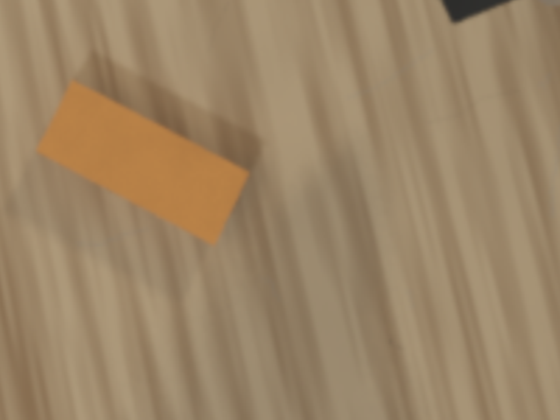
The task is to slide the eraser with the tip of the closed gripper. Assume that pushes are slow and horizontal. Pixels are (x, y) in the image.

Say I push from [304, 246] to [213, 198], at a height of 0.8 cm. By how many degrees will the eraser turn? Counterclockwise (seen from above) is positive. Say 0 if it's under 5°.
0
